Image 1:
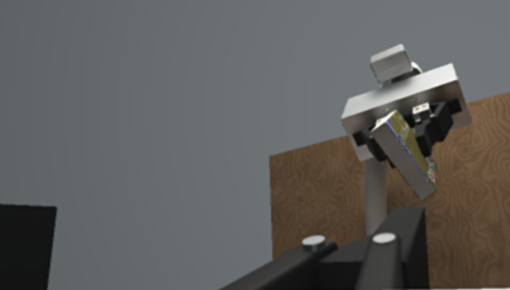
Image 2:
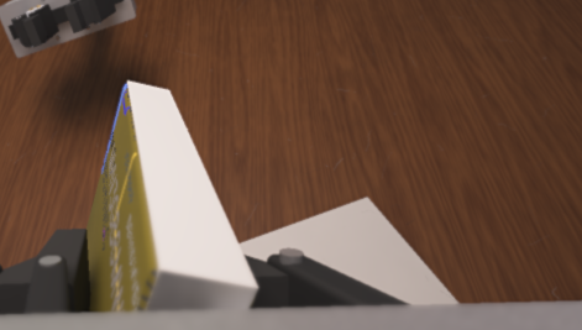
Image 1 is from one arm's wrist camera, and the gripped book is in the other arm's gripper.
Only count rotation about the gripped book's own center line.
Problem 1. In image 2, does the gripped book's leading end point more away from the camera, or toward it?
away
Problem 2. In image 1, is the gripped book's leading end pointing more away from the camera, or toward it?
toward
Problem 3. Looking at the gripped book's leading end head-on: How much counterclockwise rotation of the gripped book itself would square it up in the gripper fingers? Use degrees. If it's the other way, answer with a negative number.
-17
